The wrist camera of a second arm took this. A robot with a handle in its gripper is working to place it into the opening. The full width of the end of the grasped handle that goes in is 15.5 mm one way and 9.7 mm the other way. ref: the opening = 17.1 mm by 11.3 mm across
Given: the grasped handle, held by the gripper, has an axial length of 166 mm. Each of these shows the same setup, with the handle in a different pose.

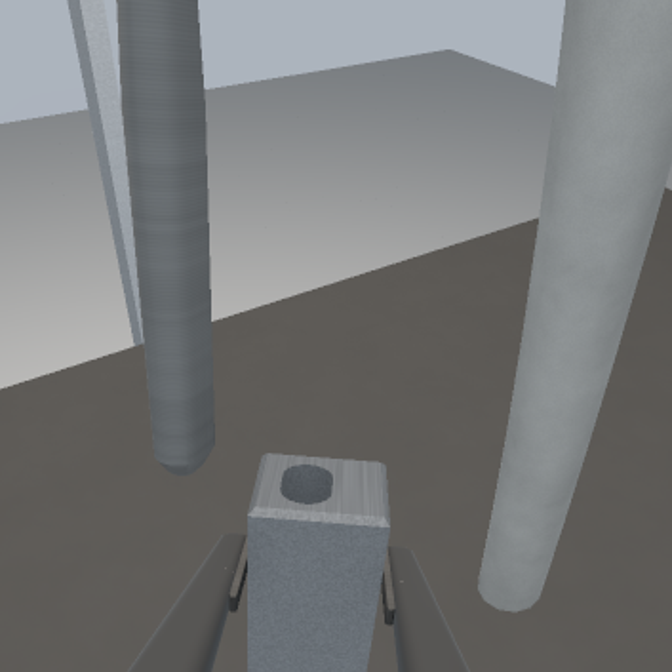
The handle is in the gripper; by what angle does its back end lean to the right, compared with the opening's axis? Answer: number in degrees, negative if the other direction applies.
0
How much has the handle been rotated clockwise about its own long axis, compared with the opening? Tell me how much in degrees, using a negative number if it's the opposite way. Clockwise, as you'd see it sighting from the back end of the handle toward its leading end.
19
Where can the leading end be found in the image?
[186, 465]
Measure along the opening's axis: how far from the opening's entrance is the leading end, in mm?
3.3 mm

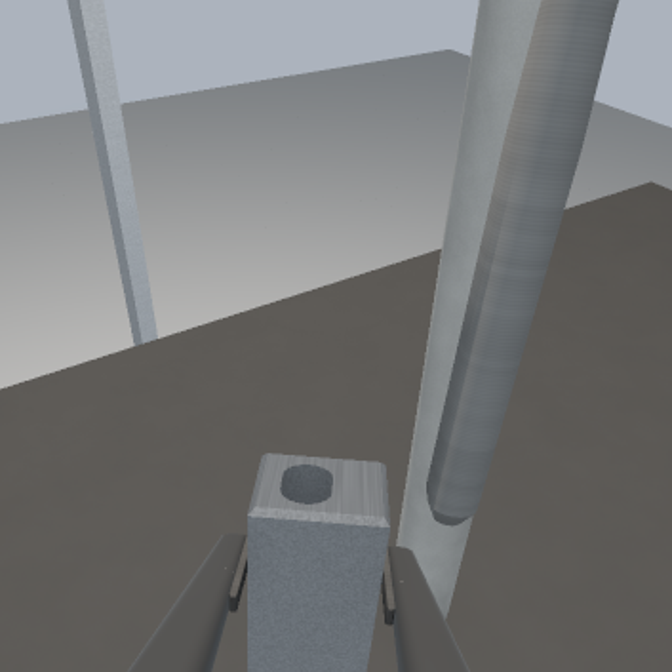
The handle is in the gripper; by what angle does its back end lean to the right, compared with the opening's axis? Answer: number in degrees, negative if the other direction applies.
1
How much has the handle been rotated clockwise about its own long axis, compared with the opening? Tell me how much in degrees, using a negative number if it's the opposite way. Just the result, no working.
2
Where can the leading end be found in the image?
[446, 513]
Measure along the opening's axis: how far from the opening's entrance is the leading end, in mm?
2.5 mm

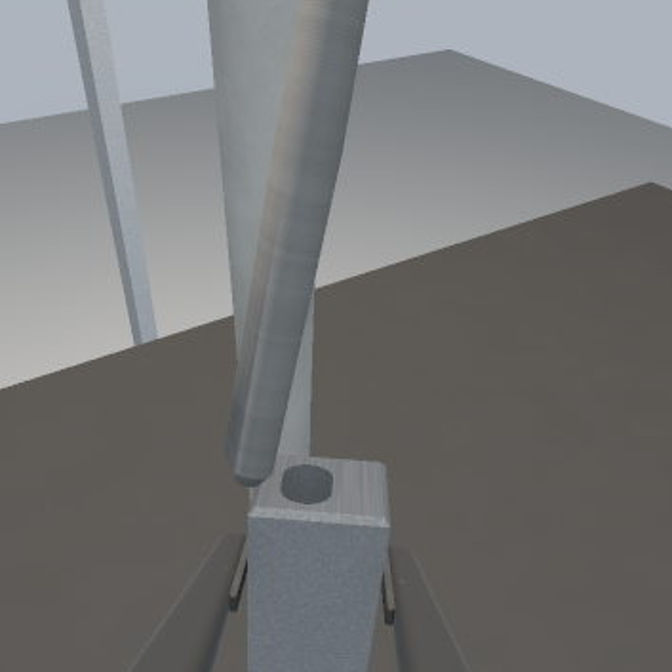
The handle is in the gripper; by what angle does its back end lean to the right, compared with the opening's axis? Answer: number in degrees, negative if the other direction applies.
9
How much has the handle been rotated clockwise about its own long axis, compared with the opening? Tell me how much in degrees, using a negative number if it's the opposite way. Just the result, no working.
-18
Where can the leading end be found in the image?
[245, 475]
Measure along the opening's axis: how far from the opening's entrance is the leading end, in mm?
0.7 mm

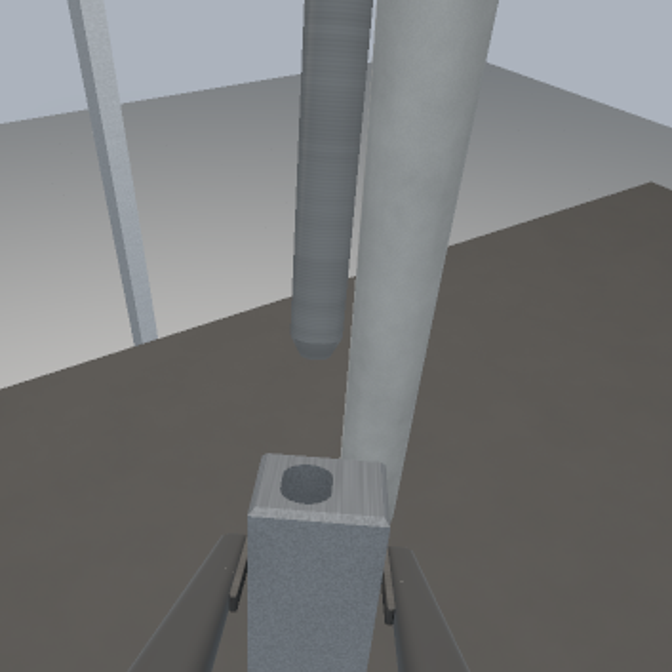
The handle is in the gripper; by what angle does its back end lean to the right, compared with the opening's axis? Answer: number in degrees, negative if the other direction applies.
0
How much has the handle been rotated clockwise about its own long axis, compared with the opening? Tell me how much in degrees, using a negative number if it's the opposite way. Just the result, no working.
0
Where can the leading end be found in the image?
[315, 351]
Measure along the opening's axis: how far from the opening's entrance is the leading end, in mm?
29.0 mm

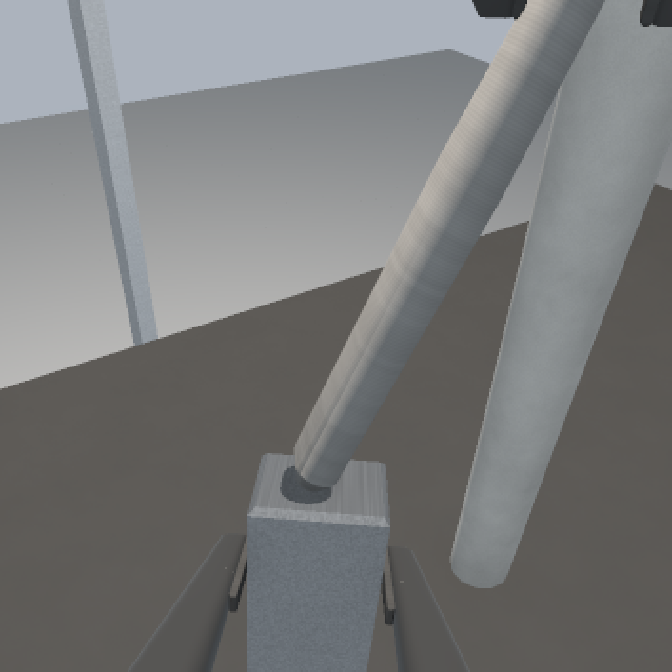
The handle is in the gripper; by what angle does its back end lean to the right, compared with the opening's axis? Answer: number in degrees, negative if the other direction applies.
21
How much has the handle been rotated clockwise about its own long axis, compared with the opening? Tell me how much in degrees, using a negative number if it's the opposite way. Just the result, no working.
-8
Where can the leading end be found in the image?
[307, 478]
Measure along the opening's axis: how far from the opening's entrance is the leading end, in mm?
1.4 mm

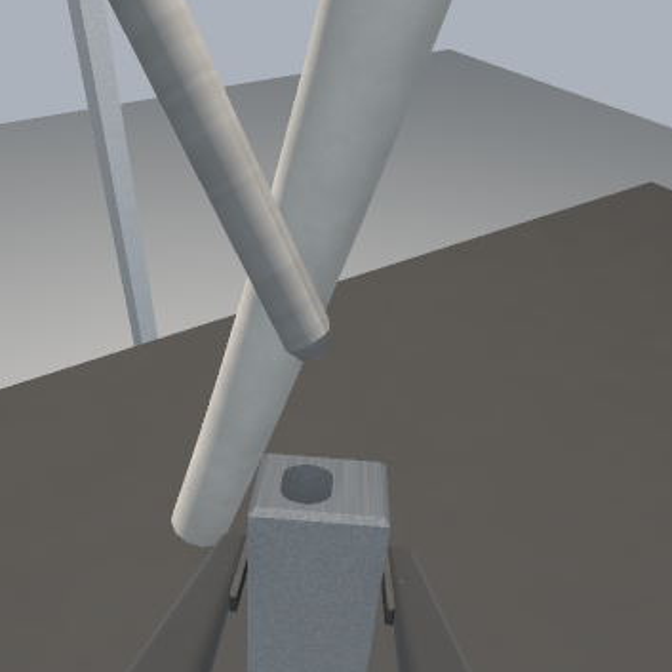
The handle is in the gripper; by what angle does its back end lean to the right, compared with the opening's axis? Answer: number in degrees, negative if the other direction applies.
-29
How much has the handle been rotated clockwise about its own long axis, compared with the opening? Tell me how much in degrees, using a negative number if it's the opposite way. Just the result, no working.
-5
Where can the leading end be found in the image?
[315, 351]
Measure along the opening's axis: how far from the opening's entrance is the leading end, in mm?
26.9 mm

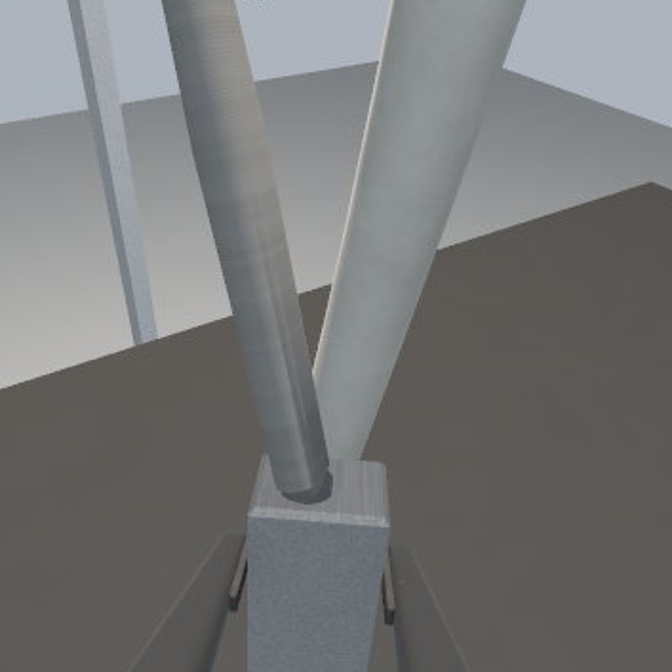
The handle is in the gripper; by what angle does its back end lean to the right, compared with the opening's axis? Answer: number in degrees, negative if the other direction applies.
-14
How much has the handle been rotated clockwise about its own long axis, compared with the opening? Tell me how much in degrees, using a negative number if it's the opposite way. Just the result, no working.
15
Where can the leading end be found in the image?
[306, 490]
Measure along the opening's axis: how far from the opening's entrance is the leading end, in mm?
0.9 mm
